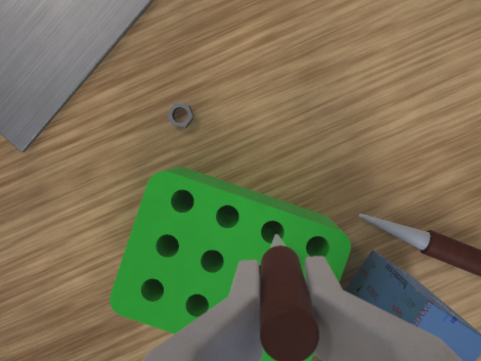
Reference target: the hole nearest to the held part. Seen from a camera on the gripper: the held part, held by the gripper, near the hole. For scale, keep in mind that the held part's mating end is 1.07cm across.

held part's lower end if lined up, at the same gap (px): (273, 237)

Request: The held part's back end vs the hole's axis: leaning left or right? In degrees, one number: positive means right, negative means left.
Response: -0.6
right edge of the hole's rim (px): (284, 232)
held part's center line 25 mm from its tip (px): (278, 252)
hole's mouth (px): (272, 232)
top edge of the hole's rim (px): (272, 220)
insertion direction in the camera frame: [0.01, -0.04, 1.00]
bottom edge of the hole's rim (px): (272, 243)

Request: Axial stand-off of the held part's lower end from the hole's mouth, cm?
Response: Unclear when looking along the axis: about 0 to 2 cm. A side view would help.

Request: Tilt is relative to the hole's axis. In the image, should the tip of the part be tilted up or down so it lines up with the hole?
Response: down

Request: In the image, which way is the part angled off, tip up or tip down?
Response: Tip up
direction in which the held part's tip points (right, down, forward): [0.02, -0.09, 1.00]
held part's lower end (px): (276, 236)
